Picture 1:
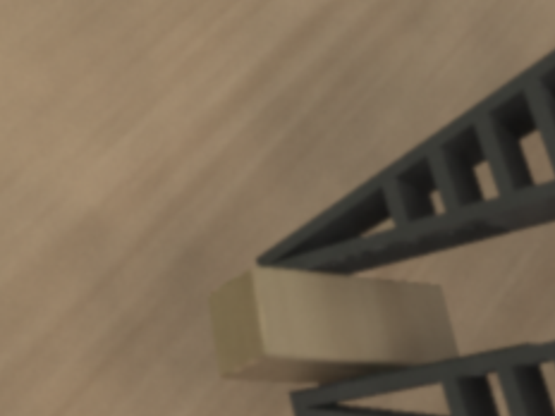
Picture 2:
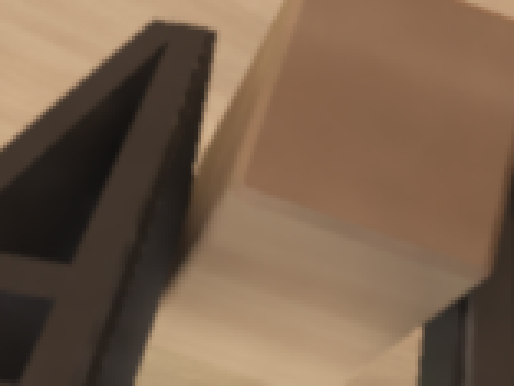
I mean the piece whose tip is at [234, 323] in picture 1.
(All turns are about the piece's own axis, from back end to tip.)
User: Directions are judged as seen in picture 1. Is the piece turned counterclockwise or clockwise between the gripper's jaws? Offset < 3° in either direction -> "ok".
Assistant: counterclockwise
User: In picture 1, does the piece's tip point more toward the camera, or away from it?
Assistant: toward
